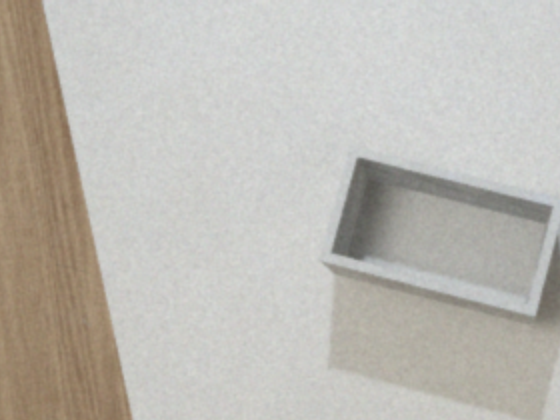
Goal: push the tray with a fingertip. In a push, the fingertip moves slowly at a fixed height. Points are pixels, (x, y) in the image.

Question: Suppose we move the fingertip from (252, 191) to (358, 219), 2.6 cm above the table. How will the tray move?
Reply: It slides along with almost no turn.
